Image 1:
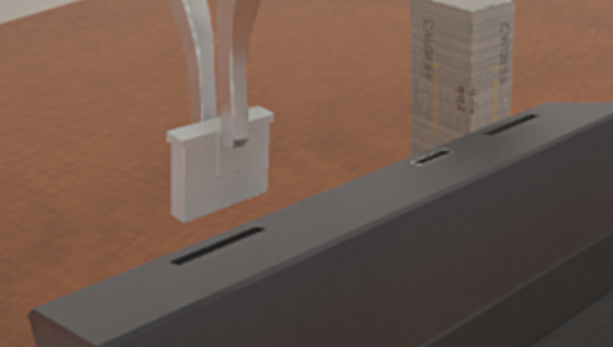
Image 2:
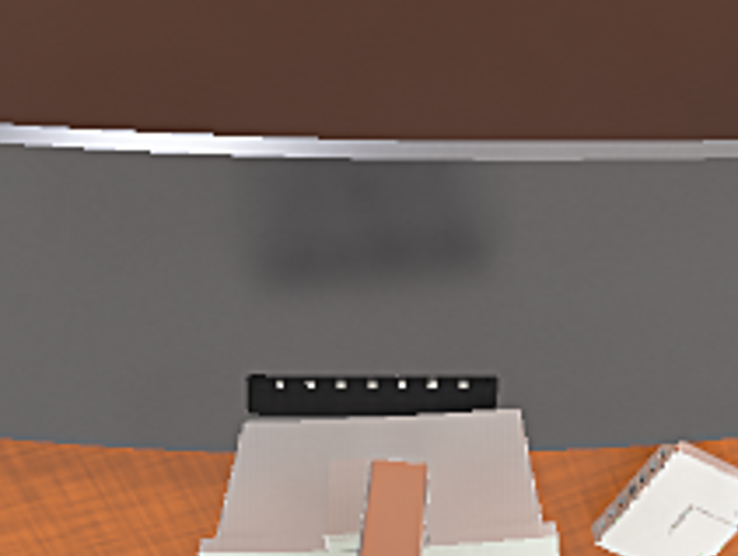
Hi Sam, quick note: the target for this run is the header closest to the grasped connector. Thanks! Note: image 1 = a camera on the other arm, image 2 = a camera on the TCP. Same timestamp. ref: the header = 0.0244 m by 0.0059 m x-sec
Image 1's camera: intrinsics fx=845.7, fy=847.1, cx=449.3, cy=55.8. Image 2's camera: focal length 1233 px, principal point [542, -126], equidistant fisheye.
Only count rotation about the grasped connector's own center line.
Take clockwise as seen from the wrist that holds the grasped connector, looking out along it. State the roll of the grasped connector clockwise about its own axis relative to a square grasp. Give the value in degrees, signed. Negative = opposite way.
-7
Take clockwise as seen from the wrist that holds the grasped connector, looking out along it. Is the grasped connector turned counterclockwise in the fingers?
yes
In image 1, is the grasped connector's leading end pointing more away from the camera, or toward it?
away
